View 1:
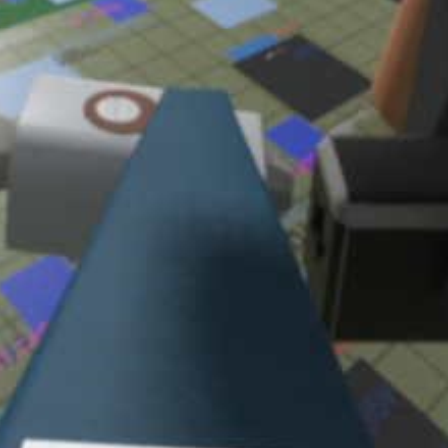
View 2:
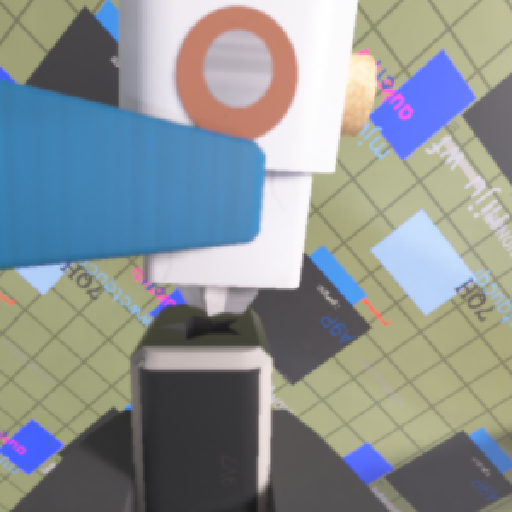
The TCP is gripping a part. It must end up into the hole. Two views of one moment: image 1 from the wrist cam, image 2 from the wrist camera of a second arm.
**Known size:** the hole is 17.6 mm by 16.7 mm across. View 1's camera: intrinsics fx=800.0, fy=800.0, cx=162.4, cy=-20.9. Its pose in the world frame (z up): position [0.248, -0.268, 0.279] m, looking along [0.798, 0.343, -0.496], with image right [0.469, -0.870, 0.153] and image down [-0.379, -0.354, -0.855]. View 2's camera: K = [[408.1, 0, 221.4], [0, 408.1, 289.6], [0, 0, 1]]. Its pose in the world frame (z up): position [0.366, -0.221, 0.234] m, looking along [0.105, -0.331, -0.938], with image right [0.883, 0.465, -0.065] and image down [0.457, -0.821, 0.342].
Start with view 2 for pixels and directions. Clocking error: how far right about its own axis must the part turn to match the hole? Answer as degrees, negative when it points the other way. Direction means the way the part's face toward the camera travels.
-3
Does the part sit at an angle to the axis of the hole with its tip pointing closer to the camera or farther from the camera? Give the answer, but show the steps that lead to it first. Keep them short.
If it were straight, the part would be seen about 76° from end-on
It's seen about 70° from end-on
Its rear end leans 76 - 70 = 6° closer to the camera, so its tip points farther from the camera
=> Farther
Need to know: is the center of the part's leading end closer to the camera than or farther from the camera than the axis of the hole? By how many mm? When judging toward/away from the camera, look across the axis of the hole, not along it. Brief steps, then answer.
View 2: tip at [217, 306], hole at [203, 326]
View 1: tip at [289, 191], hole at [318, 230]
Let g be the gap along the axis, d the offset away from view 2's camera, and s the offset to the right in view 2
s ≈ 2.6 mm
In view 2 it looks 3.7 mm out along the axis: 0.96 g + 0.29 d = 3.7
In view 1 it looks -7.5 mm across the axis (down is positive): 0.74 d - 0.67 s = -7.5
Solving: g = 6.2 mm, d = -7.8 mm
=> Closer, 7.8 mm
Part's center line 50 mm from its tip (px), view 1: [49, 161]
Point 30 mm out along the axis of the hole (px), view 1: [173, 229]
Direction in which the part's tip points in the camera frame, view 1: [0.99, 0.12, -0.01]
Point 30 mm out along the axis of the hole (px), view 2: [202, 177]
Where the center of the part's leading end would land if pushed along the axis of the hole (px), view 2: [217, 338]
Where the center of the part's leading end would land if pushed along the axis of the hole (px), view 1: [319, 191]
